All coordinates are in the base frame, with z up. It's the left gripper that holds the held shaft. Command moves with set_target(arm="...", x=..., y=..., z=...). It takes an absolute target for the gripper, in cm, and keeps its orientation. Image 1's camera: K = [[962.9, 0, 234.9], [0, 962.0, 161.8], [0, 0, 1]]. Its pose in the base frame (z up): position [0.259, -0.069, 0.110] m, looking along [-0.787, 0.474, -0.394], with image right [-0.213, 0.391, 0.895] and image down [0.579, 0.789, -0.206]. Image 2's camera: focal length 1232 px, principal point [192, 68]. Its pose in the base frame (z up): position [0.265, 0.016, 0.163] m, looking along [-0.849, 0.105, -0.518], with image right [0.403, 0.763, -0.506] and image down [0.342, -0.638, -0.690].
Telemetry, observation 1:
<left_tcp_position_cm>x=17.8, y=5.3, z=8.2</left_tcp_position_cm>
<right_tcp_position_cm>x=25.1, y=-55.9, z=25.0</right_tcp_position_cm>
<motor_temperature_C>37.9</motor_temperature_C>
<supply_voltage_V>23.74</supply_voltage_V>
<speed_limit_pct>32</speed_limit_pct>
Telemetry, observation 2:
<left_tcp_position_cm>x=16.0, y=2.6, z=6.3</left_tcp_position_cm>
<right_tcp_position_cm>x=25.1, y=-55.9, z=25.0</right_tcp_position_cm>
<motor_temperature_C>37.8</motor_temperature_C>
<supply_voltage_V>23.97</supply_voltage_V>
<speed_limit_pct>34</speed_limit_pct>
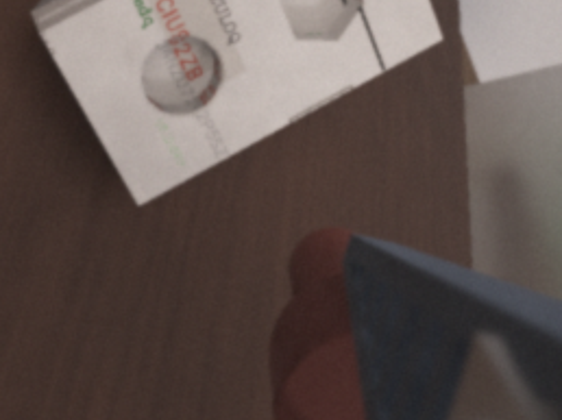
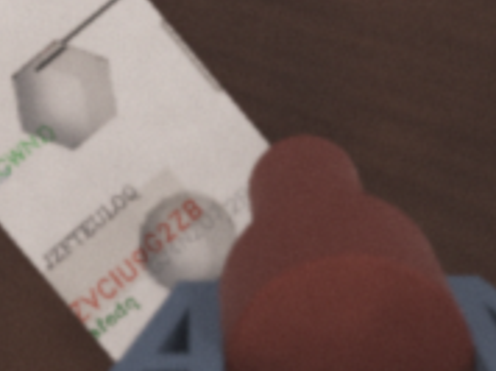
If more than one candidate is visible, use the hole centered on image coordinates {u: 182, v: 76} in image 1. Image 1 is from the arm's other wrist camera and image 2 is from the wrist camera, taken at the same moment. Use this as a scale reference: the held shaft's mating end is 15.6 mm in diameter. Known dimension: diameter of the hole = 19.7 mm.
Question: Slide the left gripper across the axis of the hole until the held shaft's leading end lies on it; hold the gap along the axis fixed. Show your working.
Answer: Now at x=16.0, y=2.6, z=6.3
Move by x=0.2, y=-1.7, z=-0.3
x: 16.0 + 0.2 = 16.2
y: 2.6 - 1.7 = 0.9
z: 6.3 - 0.3 = 6.0
=> set_target(arm="left", x=16.2, y=0.9, z=6.0)

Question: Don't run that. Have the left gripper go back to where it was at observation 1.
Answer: set_target(arm="left", x=17.8, y=5.3, z=8.2)

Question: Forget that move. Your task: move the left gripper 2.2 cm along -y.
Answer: set_target(arm="left", x=16.0, y=0.4, z=6.3)
